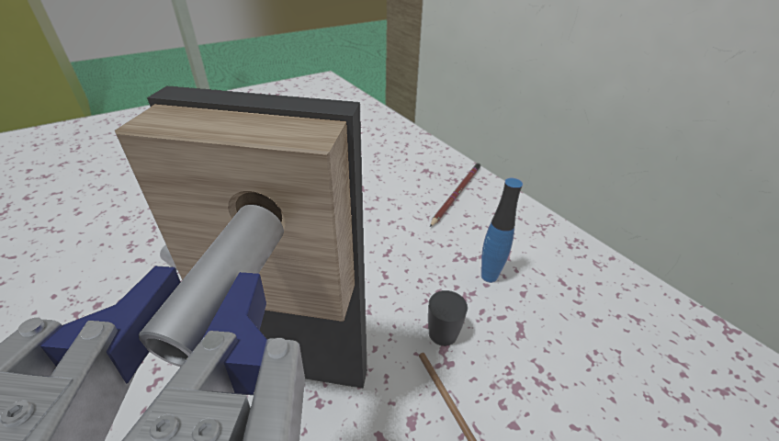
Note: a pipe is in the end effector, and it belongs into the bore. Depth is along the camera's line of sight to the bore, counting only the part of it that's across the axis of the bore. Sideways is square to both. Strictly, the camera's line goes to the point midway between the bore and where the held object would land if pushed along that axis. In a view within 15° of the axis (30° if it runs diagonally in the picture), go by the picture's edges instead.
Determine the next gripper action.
Tilt the pipe's back end 2° right and 7° to the near side, pivoting on its leading end. Move the pipe 2.7 mm left and 3.0 mm to the far side. Then push it straight in.
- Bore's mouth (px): [256, 215]
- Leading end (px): [261, 223]
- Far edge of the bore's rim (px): [247, 229]
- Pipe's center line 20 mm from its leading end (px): [230, 266]
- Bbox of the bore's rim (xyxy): [233, 195, 280, 234]
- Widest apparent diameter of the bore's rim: 50 px
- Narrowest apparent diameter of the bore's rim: 34 px
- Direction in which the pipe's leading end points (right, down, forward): [0.25, -0.66, 0.71]
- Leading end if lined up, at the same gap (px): [250, 224]
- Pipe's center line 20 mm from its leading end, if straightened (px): [234, 264]
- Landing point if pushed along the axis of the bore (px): [266, 214]
